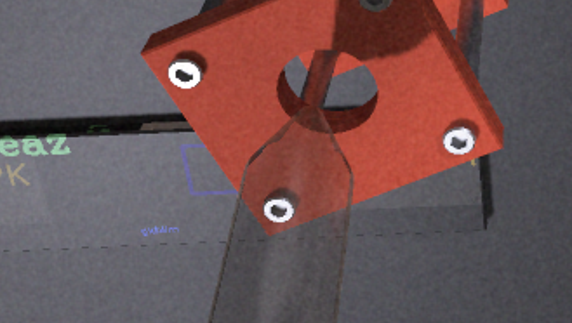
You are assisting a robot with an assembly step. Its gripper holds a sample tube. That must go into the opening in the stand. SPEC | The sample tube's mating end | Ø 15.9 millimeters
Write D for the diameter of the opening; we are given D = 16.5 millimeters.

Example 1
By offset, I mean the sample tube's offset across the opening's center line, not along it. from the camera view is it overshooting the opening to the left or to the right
to the left
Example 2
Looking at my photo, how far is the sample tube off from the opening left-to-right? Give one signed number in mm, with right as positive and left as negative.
-1.5 mm
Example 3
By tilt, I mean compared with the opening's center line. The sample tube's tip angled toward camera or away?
toward
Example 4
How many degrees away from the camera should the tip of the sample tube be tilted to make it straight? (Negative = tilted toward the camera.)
5°
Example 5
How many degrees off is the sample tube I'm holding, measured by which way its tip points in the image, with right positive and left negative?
-4°
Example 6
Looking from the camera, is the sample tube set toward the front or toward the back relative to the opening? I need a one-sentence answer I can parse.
It is set toward the front.
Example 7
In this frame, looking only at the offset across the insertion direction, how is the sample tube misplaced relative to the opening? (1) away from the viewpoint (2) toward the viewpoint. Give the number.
2
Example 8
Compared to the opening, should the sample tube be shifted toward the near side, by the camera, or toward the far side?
Toward the far side, 1.2 mm.
